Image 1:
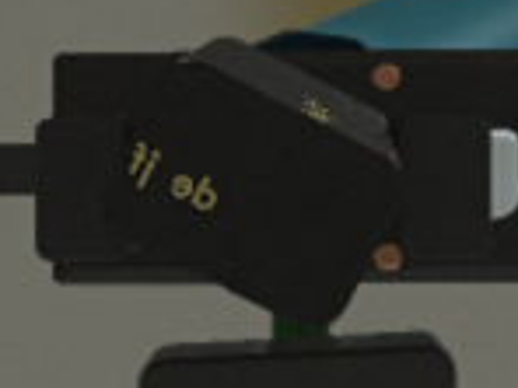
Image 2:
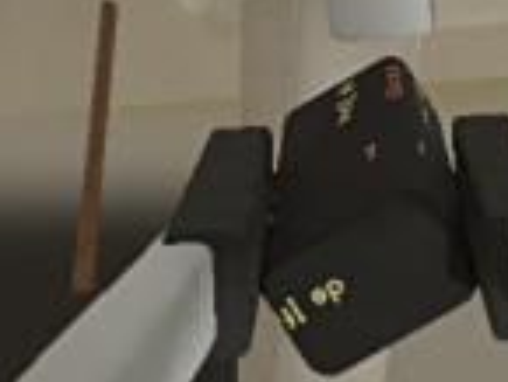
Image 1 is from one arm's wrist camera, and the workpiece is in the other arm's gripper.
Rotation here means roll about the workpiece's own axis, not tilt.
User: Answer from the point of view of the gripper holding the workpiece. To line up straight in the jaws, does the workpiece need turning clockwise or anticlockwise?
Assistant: clockwise
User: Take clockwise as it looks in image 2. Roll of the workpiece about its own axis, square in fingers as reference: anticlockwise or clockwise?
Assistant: anticlockwise
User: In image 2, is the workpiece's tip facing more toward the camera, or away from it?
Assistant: away
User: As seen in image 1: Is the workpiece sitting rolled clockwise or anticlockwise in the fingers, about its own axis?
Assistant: clockwise
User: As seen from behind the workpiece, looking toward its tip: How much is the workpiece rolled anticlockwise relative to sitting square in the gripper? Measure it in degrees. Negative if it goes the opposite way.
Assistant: 28.0
